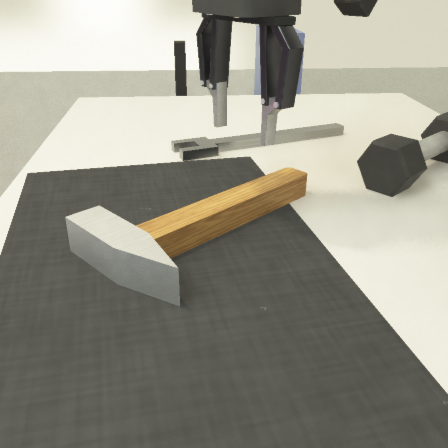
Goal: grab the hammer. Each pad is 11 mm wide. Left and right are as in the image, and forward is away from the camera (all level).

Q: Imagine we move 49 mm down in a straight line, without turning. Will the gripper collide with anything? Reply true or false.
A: false
